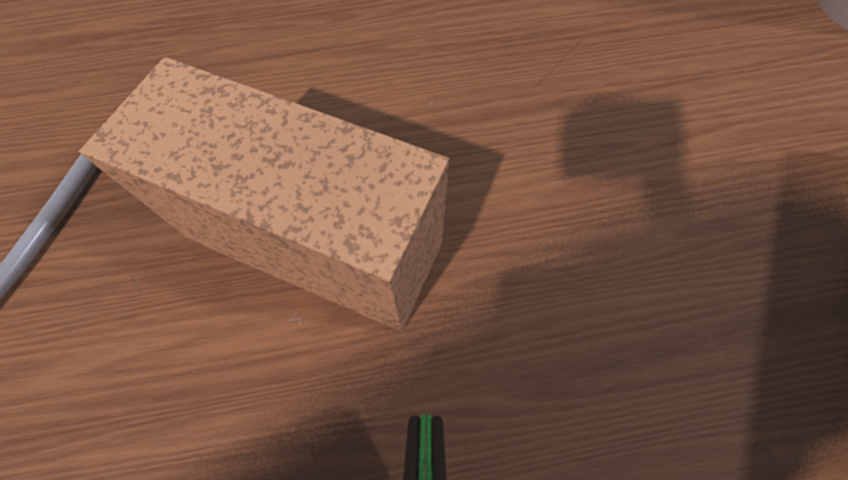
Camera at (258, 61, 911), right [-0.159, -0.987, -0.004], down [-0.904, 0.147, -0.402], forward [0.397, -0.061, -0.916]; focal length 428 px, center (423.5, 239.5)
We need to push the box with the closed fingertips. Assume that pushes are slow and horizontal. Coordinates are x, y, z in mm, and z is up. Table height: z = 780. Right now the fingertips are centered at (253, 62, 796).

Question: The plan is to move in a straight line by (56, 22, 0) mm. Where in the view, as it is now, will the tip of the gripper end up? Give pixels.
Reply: (320, 254)

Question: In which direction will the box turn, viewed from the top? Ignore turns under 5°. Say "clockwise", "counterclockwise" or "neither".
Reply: counterclockwise
